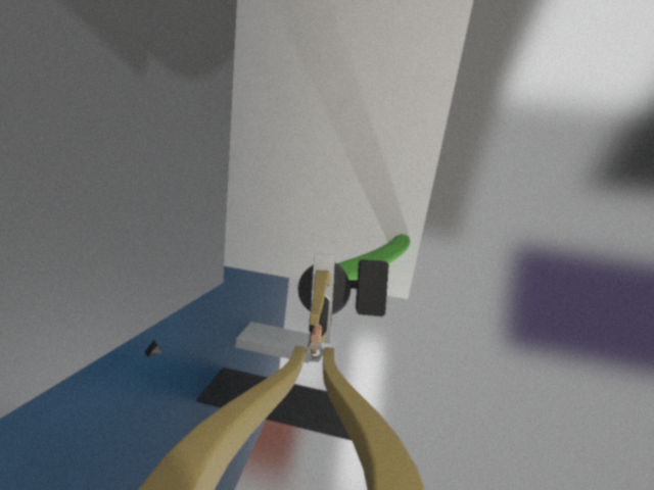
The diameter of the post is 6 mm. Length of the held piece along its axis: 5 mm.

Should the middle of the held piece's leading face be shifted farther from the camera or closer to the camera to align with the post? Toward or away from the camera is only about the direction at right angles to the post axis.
Closer

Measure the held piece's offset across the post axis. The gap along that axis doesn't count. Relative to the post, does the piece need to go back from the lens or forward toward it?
Forward toward the lens, 6.5 mm.
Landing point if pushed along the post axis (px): (315, 350)
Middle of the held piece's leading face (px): (315, 350)
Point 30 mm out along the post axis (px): (310, 361)
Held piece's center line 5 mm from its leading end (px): (314, 353)
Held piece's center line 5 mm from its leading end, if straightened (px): (314, 353)

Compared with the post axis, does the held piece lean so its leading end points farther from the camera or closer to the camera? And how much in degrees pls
Hard to tell from this view: somewhere between 25.0° closer and 4.0° farther. A closer look or another angle would help.
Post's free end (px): (315, 339)

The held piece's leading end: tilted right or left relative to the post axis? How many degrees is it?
Unclear from this view: probably between 10.0° left and 19.0° right. A closer look or another angle would help.
